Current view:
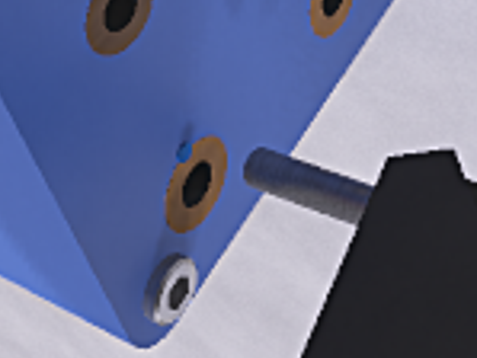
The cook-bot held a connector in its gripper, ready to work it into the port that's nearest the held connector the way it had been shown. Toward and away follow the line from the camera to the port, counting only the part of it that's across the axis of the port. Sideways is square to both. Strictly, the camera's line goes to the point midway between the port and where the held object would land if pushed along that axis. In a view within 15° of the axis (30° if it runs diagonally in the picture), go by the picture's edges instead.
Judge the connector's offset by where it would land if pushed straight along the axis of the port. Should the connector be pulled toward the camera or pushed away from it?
pulled
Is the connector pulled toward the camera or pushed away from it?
pushed
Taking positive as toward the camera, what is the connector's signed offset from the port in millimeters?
-3.2 mm
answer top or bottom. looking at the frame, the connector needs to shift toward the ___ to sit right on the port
bottom
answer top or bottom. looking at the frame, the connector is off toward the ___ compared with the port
top
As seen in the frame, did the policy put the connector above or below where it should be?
Above
